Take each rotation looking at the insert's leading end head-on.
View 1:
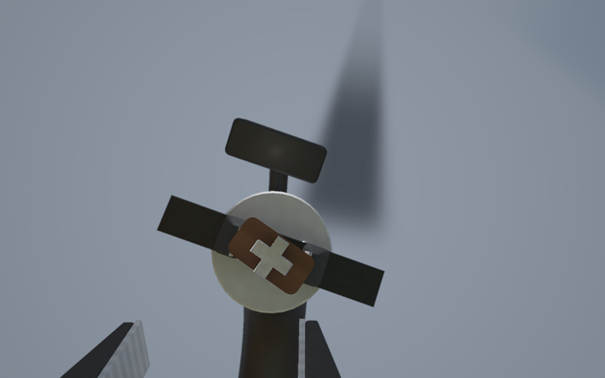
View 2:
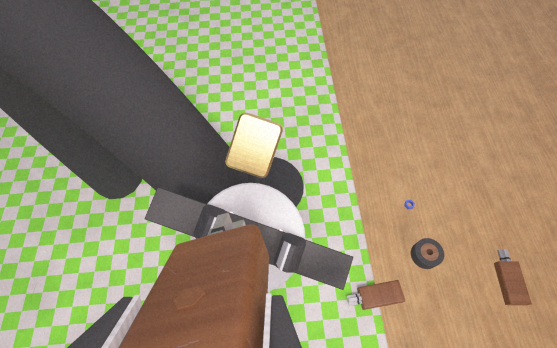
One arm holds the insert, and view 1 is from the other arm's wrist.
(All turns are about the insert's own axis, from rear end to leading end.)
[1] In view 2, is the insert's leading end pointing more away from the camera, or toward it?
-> Away

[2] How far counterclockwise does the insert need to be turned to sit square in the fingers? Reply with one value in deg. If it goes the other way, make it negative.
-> 15

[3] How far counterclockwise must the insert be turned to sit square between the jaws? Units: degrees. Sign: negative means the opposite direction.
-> 15
